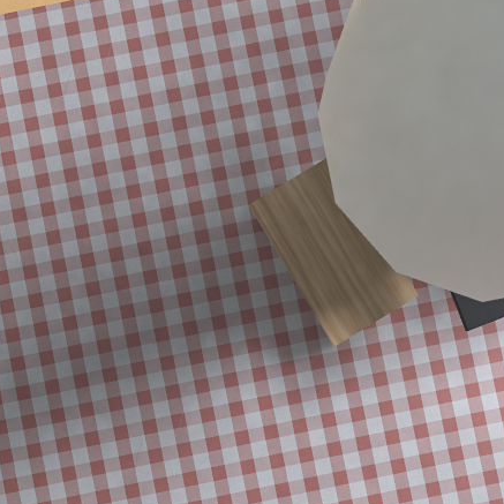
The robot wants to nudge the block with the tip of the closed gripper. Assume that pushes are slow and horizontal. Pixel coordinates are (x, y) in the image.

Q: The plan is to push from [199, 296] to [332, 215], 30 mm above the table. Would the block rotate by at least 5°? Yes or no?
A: Yes

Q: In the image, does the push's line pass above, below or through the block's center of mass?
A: Above it

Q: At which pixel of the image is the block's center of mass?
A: [334, 253]
